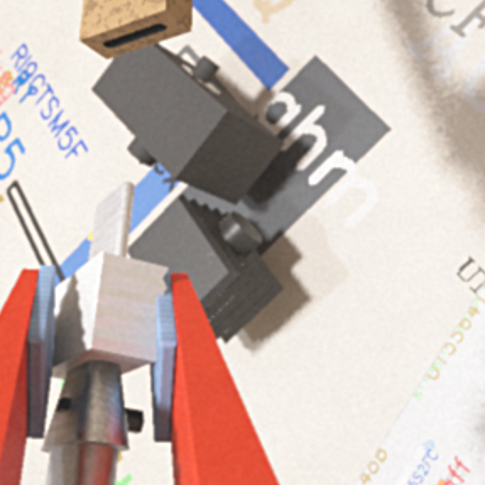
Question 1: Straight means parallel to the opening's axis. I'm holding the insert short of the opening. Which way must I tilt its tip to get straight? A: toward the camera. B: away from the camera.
A

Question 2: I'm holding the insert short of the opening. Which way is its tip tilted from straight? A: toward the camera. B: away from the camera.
B

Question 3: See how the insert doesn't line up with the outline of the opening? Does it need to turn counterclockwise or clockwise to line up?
clockwise

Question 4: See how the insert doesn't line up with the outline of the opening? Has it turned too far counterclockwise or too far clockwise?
counterclockwise

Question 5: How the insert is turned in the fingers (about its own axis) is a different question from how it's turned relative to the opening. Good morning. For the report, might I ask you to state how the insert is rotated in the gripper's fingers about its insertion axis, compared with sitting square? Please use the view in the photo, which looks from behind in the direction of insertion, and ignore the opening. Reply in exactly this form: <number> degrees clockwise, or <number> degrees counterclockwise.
21 degrees clockwise

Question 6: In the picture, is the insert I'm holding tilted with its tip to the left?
No

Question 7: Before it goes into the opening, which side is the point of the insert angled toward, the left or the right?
It's angled toward the right.

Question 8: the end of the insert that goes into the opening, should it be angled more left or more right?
left

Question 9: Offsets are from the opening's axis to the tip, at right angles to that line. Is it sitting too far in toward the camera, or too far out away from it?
Too far out away from it

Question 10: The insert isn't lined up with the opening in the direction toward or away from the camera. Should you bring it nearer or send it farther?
Nearer

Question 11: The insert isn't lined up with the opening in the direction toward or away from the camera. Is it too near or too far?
Too far

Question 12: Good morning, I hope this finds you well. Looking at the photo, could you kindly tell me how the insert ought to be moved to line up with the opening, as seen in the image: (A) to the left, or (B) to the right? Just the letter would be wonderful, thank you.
B

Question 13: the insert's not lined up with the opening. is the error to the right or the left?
to the left

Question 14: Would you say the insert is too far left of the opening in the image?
Yes
